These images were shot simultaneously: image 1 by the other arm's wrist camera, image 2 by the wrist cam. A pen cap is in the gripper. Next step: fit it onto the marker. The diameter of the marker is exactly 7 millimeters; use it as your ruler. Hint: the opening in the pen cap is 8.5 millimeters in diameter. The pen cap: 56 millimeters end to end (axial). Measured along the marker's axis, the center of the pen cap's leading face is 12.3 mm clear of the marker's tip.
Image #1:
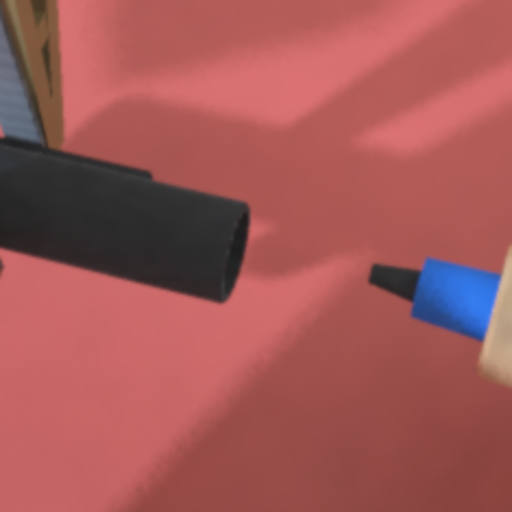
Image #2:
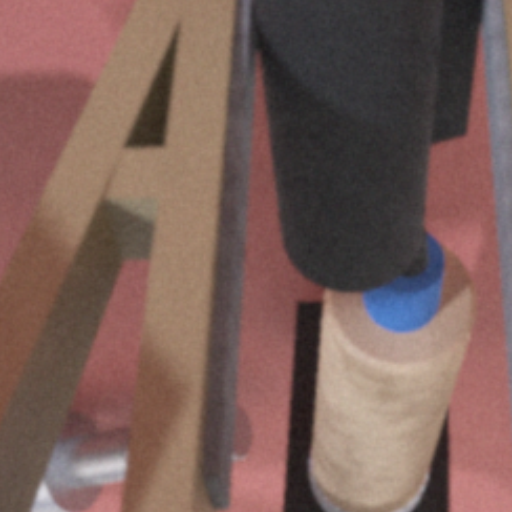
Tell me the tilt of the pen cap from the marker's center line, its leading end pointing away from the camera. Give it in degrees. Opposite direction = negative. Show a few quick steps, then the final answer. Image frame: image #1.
Leading end at (236,253)
20 mm back along its center line: (47,207)
If it were straight, that would be at (52,199)
The difference has a component of 3.0 px closer to the camera
At about 3.71 px/mm, that's 3.0 / 3.71 = 0.8 mm
Its rear end leans asin(0.8 / 20) = 2° that way, so its leading end points farther from the camera
=> 2

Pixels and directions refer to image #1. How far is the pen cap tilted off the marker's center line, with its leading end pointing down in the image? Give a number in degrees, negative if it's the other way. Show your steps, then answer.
Leading end at (236,253)
20 mm back along its center line: (47,207)
If it were straight, that would be at (52,199)
The difference has a component of 9.1 px down in the image
At about 9.88 px/mm, that's 9.1 / 9.88 = 0.9 mm
Its rear end leans asin(0.9 / 20) = 3° that way, so its leading end points up in the image
=> -3

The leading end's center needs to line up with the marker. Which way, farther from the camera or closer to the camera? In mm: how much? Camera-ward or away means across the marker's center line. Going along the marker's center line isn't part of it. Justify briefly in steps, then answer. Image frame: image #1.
Image #1: leading end at (236,253), marker at (370,273)
Image #2: leading end at (352,228), marker at (413,231)
Let g be the gap along the axis, d the offset away from image #1's camera, and s the offset downward in image #1
s ≈ 1.9 mm
In image #1 it looks 13.0 mm out along the axis: 1.0 g - 0.1 d = 13.0
In image #2 it looks -0.6 mm out along the axis: 0.47 g + 0.84 d + 0.28 s = -0.6
Solving: g = 12.2 mm, d = -8.2 mm
=> 8.2 mm farther

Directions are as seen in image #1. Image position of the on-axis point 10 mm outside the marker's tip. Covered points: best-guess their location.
(278,246)

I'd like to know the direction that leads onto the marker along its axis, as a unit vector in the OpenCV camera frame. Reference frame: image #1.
[0.94, 0.26, -0.23]

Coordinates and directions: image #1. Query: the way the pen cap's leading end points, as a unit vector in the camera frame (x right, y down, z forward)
[0.96, 0.22, -0.19]

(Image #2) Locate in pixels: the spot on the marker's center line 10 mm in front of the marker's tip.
(425,170)

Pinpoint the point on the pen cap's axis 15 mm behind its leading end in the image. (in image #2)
(350,117)

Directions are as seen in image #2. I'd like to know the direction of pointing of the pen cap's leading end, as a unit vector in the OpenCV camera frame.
[-0.03, 0.59, 0.81]

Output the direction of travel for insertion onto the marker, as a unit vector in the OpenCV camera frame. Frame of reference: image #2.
[-0.09, 0.59, 0.80]

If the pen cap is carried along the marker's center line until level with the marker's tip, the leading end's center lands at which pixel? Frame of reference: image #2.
(344,300)

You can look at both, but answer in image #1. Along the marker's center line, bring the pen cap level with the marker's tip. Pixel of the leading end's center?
(357,288)
